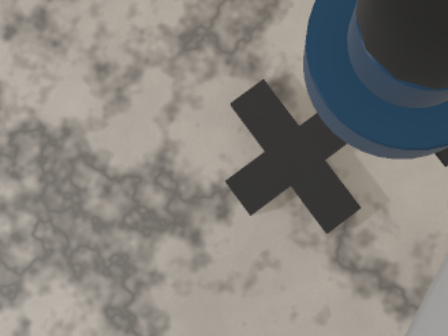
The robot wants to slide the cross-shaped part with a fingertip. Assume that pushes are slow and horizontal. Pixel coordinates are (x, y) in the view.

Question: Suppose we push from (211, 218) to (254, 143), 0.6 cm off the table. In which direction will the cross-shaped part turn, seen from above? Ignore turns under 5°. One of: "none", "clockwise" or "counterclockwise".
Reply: clockwise
